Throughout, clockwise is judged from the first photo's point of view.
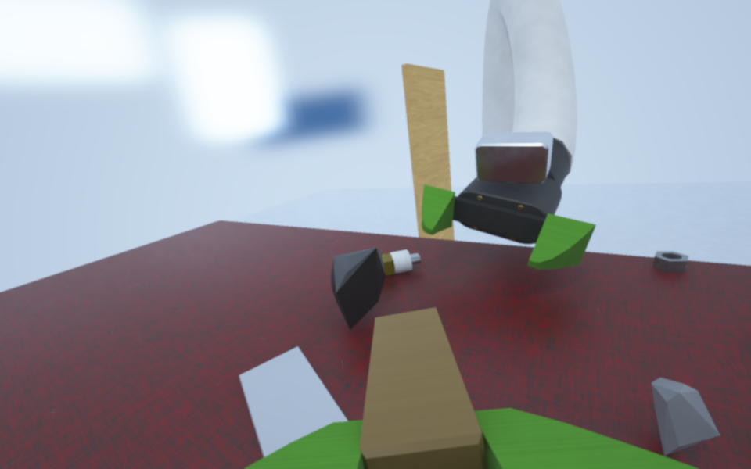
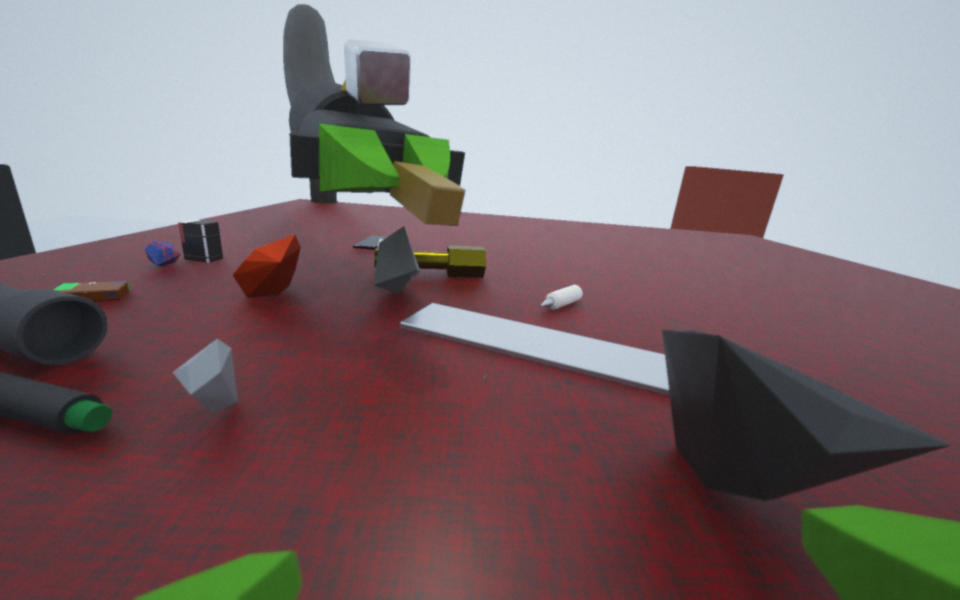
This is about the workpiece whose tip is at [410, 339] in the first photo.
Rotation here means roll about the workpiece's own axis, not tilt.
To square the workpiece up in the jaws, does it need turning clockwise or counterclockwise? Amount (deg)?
3.8° clockwise
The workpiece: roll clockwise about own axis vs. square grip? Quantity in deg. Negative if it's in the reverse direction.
-3.8
